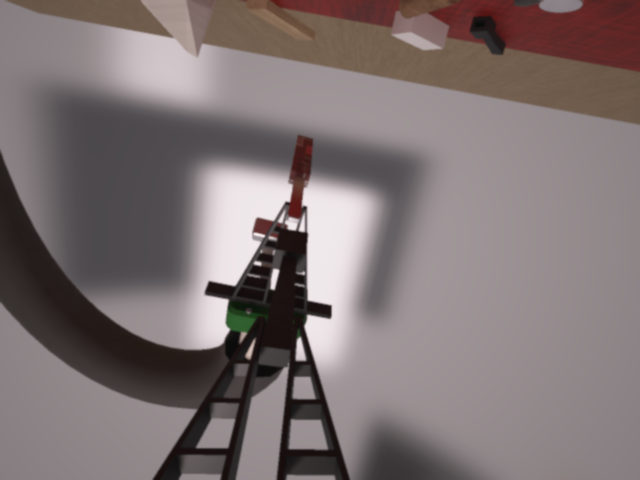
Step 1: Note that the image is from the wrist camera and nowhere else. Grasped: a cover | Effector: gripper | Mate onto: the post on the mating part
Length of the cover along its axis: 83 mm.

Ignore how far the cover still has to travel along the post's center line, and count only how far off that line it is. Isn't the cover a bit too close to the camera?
Yes

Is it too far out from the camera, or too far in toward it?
Too far in toward the camera, 4.3 mm.

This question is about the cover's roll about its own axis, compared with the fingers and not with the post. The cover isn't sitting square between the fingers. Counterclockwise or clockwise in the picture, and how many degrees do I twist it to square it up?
Counterclockwise, 9°

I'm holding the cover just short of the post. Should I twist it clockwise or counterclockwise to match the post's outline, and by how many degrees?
Clockwise, 4 degrees.

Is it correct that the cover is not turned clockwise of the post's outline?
Yes

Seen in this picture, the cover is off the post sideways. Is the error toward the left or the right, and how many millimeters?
Toward the right, 1.2 mm
